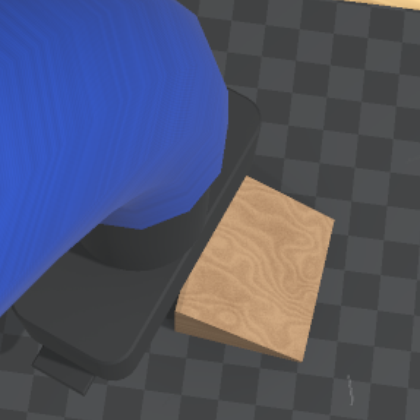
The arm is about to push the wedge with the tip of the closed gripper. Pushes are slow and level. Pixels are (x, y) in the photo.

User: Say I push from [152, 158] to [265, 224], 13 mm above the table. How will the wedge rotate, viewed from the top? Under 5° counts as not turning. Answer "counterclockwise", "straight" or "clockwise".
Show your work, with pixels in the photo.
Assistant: In the photo, it goes mostly right.
The center of mass is at [239, 263].
The push's line passes above the center of mass.
Pushing right, above the center of mass, turns it clockwise.
Answer: clockwise
